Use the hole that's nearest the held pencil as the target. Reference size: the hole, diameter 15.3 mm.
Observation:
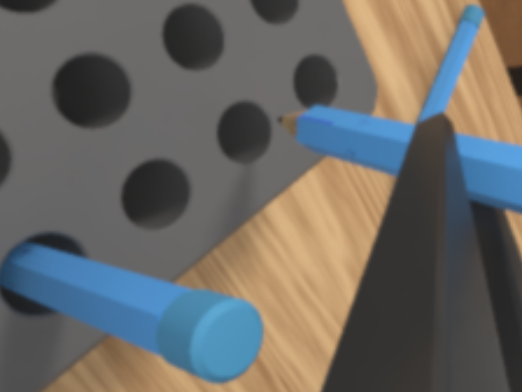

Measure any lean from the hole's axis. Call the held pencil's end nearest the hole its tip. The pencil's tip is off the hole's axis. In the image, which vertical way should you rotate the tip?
Down
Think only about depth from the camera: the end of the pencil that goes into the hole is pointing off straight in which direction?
Away from the camera
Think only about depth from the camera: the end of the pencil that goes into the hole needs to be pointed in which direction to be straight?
Toward the camera
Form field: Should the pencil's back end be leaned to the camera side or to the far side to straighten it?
The back end should be leaned 7° to the far side.
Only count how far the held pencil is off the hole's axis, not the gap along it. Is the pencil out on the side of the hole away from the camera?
Yes
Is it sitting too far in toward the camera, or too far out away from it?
Too far out away from it
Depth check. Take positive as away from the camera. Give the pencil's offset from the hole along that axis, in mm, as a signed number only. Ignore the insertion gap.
+3
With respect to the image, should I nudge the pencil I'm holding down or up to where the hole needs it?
down
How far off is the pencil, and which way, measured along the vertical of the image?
3 mm toward the top
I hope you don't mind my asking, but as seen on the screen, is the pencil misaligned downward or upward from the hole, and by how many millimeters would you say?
Upward, 3 mm
